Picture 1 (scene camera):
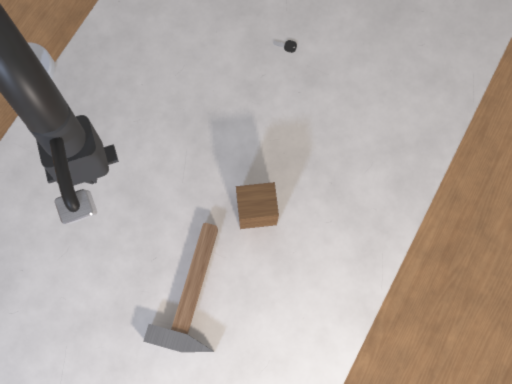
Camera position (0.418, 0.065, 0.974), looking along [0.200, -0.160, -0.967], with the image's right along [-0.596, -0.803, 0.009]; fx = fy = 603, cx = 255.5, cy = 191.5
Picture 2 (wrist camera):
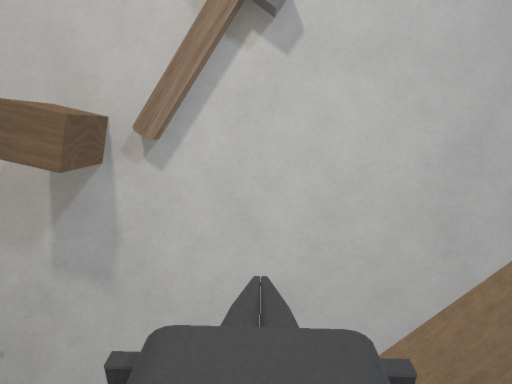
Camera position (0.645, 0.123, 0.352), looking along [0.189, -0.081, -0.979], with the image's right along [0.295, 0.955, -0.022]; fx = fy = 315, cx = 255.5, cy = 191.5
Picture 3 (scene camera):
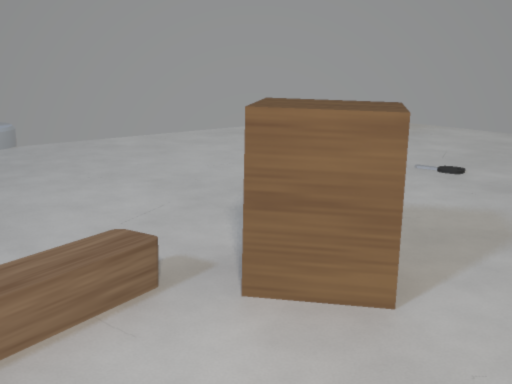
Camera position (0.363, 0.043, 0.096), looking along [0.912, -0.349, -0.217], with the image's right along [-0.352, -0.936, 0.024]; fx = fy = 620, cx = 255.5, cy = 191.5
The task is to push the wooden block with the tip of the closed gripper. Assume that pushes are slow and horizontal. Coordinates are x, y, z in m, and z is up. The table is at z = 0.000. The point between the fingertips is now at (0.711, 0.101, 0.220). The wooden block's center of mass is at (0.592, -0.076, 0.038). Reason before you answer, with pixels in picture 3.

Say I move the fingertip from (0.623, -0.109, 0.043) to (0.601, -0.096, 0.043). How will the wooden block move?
Center of mass: (325, 194)
Path: (357, 168) to (356, 178)
Looking along the push, its line passes 0.013 m left of the center of mass.
Pushing on the left turns it clockwise.
Answer: It slides, and turns clockwise by about 5° (seen from above).
